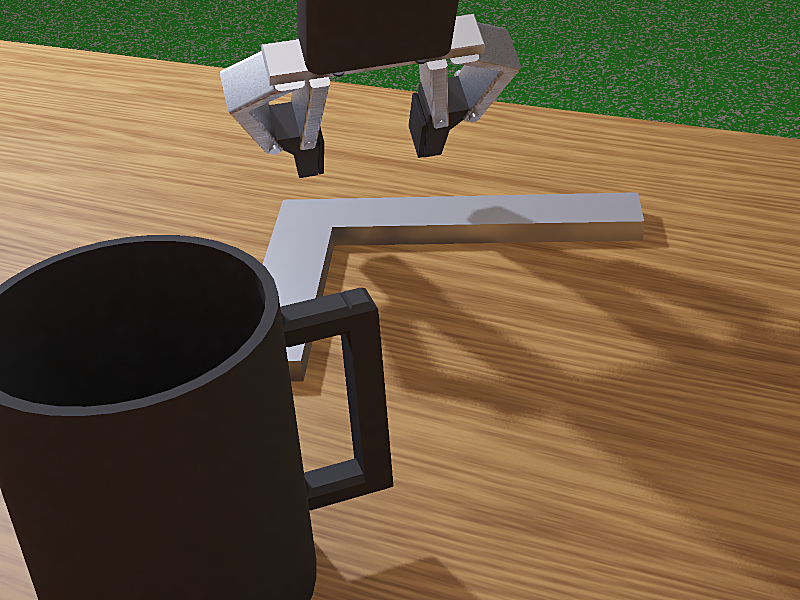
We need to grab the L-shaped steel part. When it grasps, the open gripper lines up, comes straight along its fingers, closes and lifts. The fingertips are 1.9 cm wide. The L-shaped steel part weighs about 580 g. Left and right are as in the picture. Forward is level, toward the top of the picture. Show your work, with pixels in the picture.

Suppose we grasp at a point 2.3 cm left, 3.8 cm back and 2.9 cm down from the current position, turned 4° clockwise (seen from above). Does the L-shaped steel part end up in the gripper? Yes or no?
Open fingertips: (269, 254) and (367, 241)
Their height above the table: 1.0 cm
Way in: a finger hits the L-shaped steel part at (261, 268).
Answer: No
